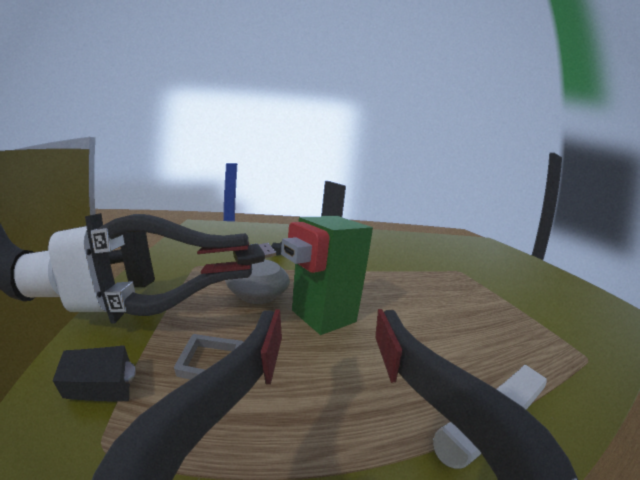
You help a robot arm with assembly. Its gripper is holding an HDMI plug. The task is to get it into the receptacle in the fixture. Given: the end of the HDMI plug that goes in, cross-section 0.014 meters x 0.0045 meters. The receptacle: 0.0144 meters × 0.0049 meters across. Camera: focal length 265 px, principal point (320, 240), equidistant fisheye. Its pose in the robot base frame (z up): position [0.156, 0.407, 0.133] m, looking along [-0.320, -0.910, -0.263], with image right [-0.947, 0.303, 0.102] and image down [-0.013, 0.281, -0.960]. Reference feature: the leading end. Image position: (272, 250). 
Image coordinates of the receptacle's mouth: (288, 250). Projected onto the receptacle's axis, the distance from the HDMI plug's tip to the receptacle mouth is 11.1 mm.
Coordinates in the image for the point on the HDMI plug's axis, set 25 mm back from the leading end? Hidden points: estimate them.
(239, 256)
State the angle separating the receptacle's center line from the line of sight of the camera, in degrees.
60°
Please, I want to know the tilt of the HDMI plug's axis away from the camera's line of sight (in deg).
68°
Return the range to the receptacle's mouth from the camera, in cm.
19.6 cm
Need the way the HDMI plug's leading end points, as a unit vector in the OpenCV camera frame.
[0.83, -0.17, 0.53]
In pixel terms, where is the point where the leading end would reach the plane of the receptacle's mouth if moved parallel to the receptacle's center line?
(285, 248)
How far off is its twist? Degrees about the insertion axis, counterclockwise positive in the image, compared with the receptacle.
-15
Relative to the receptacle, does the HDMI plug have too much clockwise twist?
Yes.
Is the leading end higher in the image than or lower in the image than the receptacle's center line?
Higher
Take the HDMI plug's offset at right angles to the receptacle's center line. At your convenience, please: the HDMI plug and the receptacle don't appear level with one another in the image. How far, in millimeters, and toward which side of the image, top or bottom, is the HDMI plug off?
Toward the top, 2.1 mm
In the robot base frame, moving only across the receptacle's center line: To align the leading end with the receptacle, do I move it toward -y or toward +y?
+y
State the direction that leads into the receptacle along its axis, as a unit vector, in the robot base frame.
[-0.95, -0.33, 0.00]
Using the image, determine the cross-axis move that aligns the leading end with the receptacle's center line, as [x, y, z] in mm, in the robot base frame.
[-1.9, 5.5, 0.0]
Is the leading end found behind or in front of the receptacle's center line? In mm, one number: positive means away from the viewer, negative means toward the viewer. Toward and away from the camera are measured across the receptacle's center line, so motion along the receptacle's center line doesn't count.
5.4
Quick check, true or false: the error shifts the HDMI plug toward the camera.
False
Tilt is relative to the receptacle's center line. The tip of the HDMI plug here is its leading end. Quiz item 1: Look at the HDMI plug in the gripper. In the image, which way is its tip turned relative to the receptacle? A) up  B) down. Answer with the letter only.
A
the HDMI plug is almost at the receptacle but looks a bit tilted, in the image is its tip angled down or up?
its tip is angled up.
